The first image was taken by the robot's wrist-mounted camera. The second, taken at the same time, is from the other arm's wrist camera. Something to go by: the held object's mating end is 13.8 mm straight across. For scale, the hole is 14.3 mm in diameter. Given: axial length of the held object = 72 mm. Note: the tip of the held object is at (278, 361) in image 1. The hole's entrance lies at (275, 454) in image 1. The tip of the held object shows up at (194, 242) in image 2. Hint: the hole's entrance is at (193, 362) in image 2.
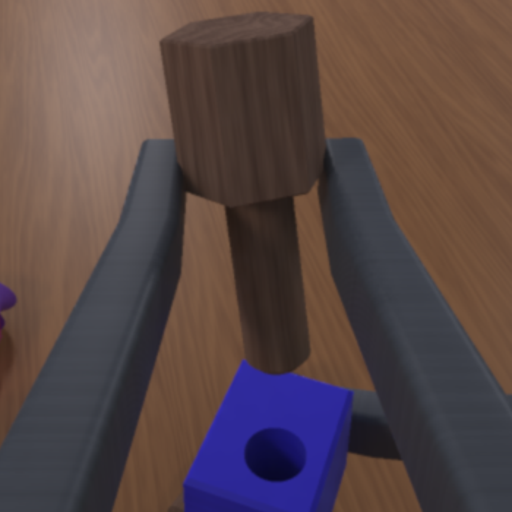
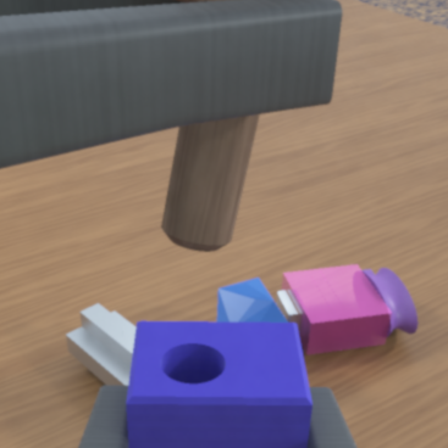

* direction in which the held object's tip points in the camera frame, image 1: [0.12, 0.95, 0.28]
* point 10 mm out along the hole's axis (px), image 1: (276, 424)
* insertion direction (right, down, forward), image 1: [0.00, 0.86, 0.50]
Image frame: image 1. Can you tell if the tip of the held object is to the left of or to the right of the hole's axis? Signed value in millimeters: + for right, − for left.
0.0
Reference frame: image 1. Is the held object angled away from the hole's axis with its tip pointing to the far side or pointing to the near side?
near side
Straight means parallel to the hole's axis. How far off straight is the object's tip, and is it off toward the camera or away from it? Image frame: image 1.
14°, toward the camera
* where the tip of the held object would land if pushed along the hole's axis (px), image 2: (193, 362)
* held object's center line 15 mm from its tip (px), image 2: (209, 166)
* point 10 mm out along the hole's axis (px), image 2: (193, 325)
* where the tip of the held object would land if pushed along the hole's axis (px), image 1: (275, 453)
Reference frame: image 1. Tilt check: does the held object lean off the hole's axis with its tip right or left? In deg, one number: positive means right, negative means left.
8
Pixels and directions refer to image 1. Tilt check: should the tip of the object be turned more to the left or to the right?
left
